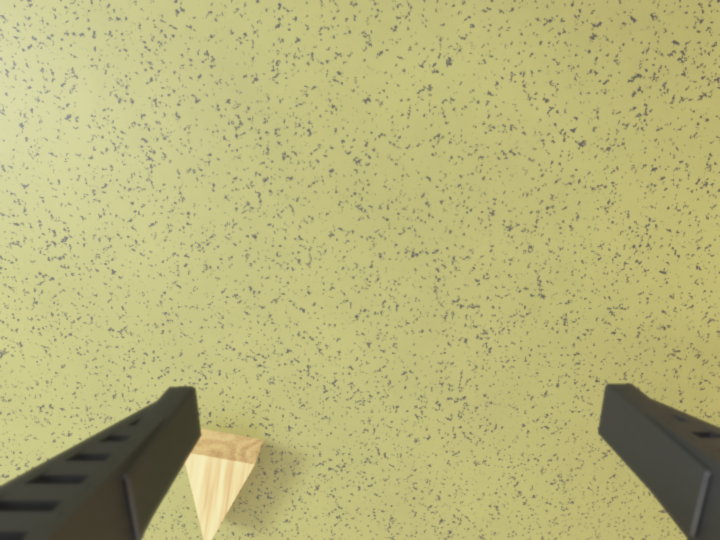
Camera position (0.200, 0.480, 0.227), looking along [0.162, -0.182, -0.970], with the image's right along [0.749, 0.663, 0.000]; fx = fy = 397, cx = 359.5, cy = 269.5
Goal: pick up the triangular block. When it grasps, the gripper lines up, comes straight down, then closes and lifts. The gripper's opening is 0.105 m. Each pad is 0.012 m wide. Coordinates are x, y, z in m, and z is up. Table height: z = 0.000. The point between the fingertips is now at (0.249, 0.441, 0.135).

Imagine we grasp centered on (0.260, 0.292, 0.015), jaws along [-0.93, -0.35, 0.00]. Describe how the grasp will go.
It's held firmly, and lifts cleanly.
